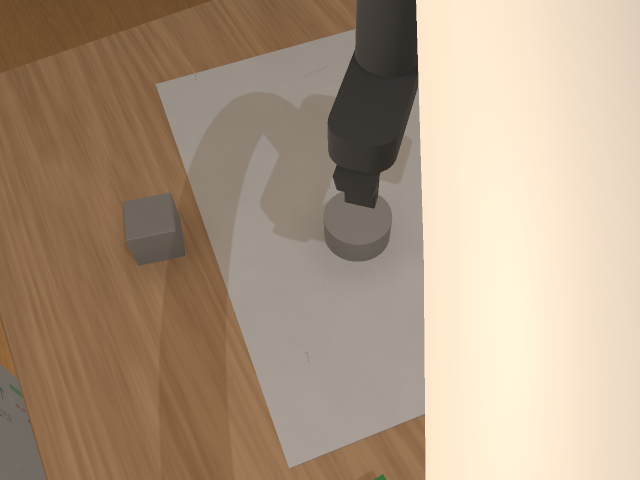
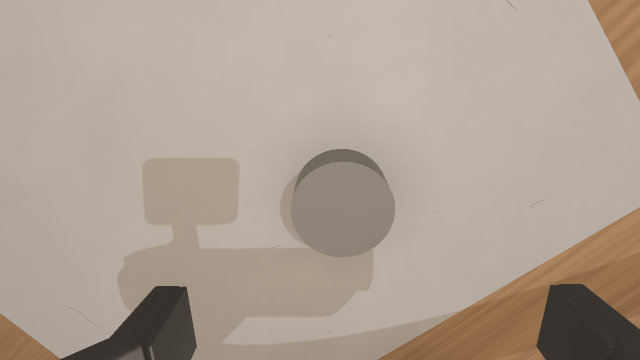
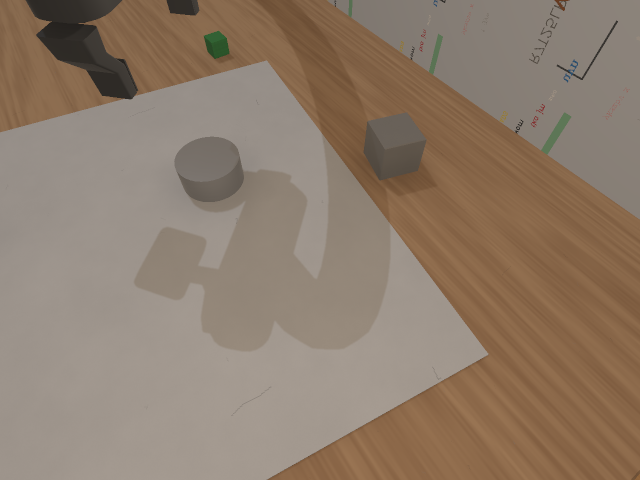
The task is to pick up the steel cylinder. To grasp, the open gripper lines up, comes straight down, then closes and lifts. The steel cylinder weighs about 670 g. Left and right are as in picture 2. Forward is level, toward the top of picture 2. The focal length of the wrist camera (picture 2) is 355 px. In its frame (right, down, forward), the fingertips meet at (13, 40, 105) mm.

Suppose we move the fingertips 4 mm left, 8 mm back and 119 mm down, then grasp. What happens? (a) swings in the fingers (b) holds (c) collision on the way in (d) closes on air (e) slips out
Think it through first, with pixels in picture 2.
Open fingertips: (255, 194) and (422, 193)
Their height above the table: 16 mm
Way in: clear.
The fingers overlap it by 12 mm from their tips.
Width at the pads: 61 mm
Once gripped, the pads press on it head-on.
Weight: about 670 g
Center of mass: (341, 202), 6 mm horizontally from the middle of where it's gripped
The pads can hold that.
Answer: b
